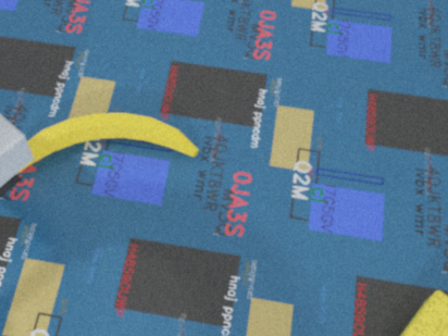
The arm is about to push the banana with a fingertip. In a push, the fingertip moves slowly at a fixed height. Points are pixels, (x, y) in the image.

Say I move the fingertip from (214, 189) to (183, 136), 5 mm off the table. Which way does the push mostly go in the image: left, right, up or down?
up

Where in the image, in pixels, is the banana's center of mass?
(98, 134)

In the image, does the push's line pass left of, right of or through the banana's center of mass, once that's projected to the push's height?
Right of it

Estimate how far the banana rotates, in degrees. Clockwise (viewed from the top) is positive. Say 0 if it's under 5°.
-11
